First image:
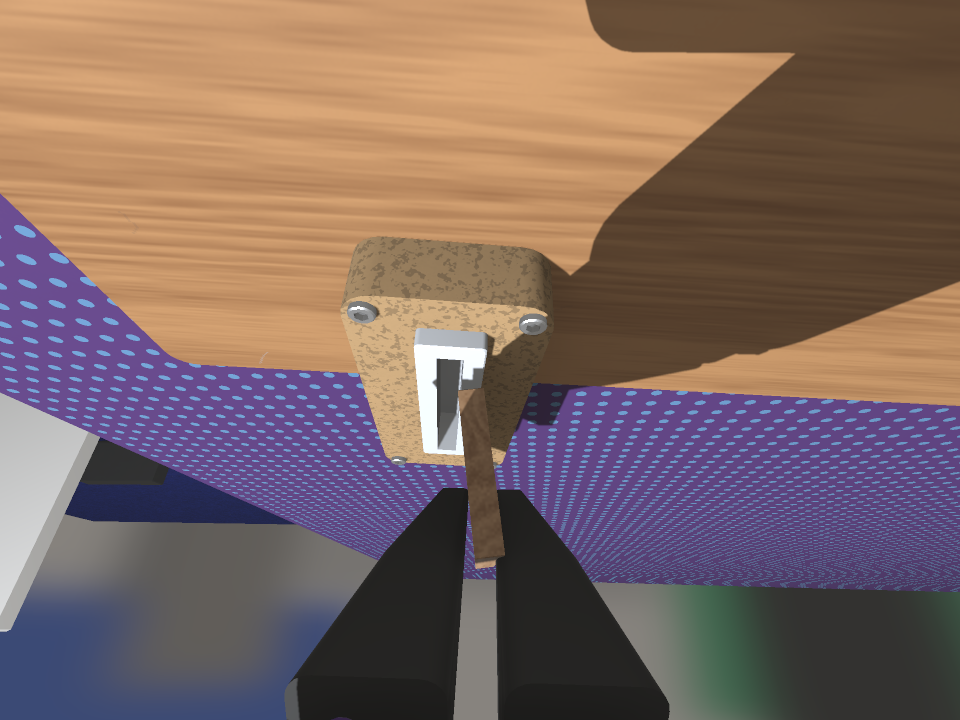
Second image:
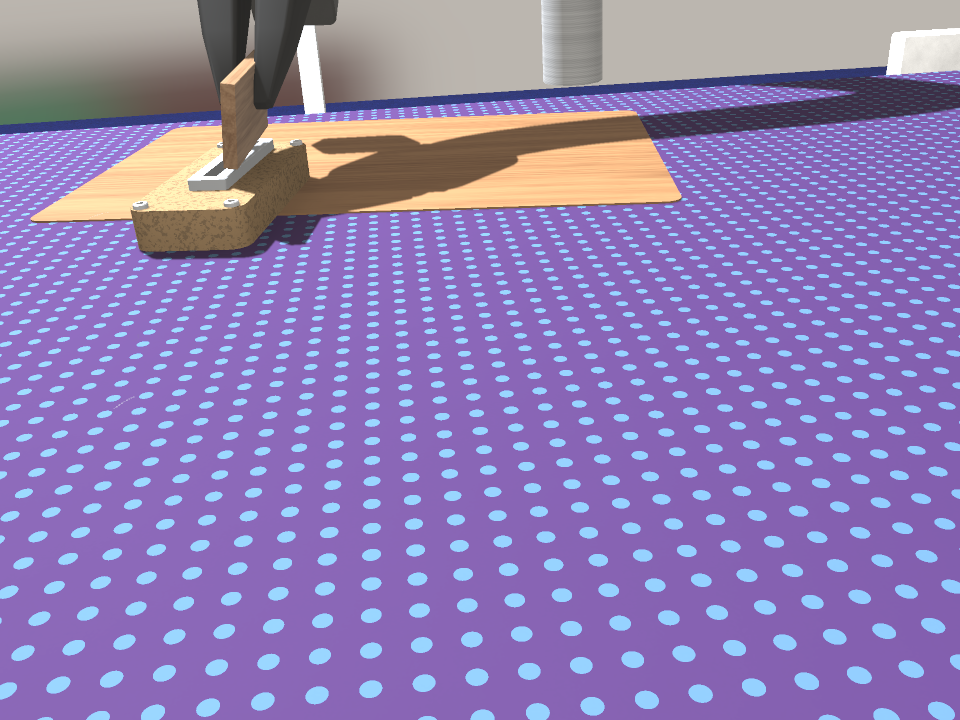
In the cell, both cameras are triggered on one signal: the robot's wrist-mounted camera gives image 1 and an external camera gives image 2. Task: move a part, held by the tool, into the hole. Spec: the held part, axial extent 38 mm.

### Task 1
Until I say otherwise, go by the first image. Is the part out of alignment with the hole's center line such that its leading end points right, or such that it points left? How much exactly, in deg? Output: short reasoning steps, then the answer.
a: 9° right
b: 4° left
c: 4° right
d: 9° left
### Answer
Leading end at (472, 430)
30 mm back along its center line: (483, 534)
If it were straight, that would be at (467, 533)
The difference has a component of 16.3 px right
At about 3.62 px/mm, that's 16.3 / 3.62 = 4.5 mm
Its tail end leans asin(4.5 / 30) = 9° that way, so its leading end points left
Final answer: d
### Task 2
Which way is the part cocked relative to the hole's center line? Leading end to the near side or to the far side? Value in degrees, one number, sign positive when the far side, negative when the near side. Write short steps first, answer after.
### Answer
Leading end at (472, 430)
30 mm back along its center line: (483, 534)
If it were straight, that would be at (467, 533)
The difference has a component of 1.2 px to the far side
At about 0.64 px/mm, that's 1.2 / 0.64 = 1.9 mm
Its tail end leans asin(1.9 / 30) = 4° that way, so its leading end points to the near side
Final answer: -4
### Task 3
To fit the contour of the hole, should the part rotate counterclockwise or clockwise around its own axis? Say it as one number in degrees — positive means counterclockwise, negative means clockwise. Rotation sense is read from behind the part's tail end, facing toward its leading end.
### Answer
-4
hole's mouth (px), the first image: (448, 414)
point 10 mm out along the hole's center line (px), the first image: (445, 444)
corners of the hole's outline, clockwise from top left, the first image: (436, 358), (464, 360), (455, 450), (437, 449)
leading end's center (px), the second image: (247, 146)
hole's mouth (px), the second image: (233, 157)
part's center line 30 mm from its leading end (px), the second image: (245, 82)
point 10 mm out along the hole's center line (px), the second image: (229, 136)
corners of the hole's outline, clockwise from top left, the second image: (202, 176), (247, 141), (260, 140), (217, 175)
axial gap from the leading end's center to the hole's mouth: 5.1 mm
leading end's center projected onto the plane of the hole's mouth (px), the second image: (248, 156)
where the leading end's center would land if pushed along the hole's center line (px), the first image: (472, 415)
